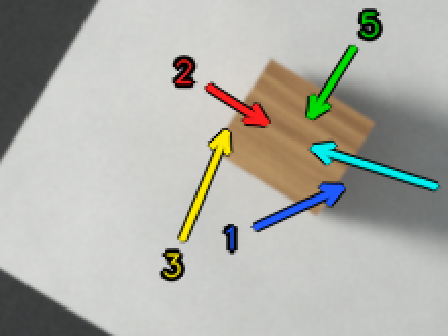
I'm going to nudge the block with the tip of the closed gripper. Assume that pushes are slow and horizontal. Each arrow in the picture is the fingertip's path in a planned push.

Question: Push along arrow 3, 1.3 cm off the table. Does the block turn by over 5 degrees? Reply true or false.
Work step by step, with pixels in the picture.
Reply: The push goes from (183, 238) to (225, 133).
In the picture, it goes mostly up.
The center of mass is at (294, 139).
The push's line passes left of the center of mass.
Pushing up, left of the center of mass, turns it clockwise.
Answer: true
